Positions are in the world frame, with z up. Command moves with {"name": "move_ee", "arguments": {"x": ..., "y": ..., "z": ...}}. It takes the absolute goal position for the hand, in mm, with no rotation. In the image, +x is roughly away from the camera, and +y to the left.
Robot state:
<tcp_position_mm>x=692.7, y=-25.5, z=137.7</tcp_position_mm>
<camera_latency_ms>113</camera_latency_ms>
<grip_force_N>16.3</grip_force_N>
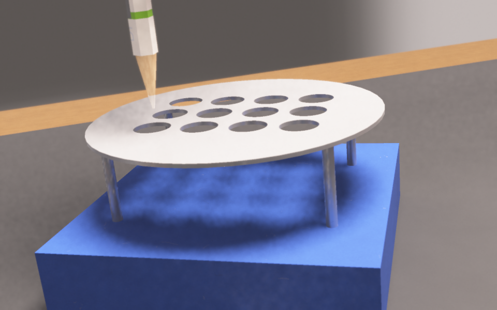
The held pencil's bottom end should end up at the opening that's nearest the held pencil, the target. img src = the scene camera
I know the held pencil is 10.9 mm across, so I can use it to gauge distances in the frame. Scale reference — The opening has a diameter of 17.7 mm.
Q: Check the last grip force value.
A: 16.3 N
